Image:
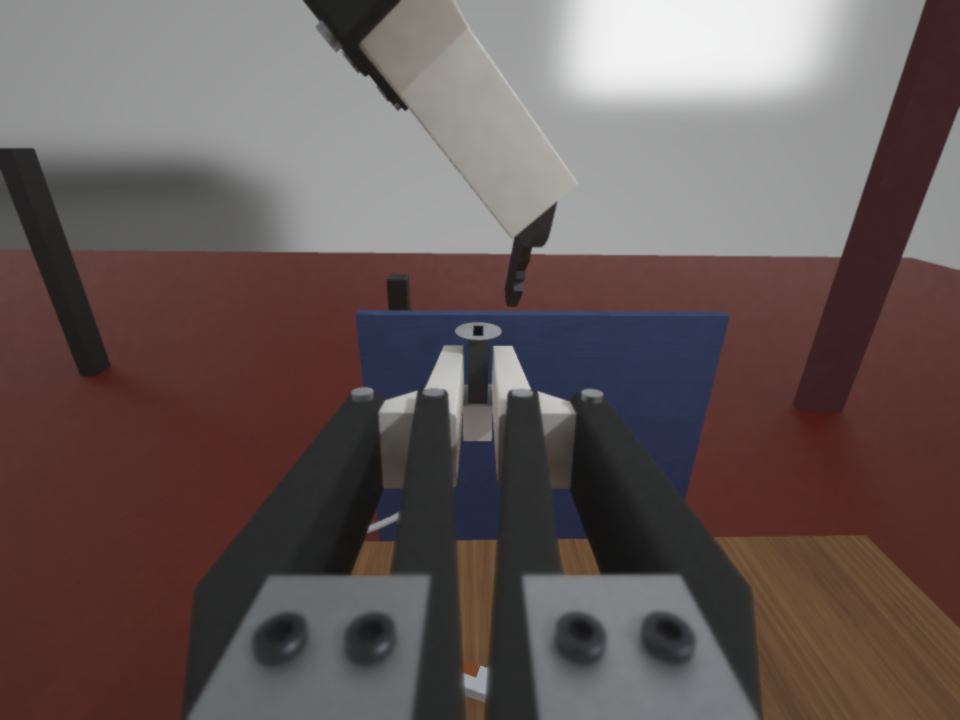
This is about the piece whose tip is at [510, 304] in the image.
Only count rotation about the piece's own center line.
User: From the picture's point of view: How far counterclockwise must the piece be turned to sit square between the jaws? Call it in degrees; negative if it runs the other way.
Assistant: -16
